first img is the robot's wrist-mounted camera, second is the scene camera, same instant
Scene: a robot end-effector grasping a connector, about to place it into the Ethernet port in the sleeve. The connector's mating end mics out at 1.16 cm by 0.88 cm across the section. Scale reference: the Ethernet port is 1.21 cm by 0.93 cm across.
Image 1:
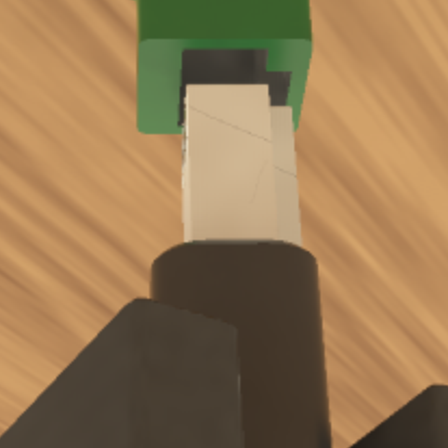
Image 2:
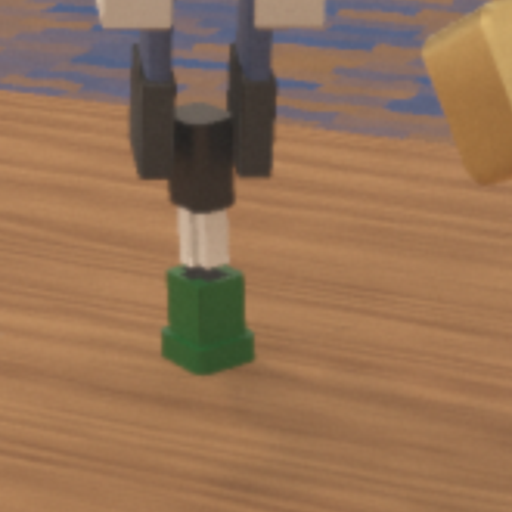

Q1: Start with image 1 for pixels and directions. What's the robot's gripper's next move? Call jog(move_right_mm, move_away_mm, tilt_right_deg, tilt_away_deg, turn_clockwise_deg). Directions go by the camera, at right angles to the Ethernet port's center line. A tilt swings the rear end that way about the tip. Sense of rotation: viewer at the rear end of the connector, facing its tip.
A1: jog(0.0, 0.1, 0, 0, 0)
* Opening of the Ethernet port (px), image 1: (221, 88)
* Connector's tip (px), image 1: (223, 120)
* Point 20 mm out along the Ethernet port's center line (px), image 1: (230, 303)
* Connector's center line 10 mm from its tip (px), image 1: (228, 226)
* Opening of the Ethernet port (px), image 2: (204, 271)
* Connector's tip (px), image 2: (204, 259)
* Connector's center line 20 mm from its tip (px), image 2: (201, 183)
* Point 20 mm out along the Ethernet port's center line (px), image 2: (201, 196)
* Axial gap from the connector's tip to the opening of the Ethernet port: 3 mm
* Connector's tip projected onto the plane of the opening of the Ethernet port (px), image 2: (205, 271)
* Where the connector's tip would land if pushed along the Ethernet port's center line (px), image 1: (221, 88)
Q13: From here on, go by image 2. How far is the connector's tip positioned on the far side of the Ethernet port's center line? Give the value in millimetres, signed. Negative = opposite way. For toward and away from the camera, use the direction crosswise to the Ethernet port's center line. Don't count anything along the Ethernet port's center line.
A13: 0
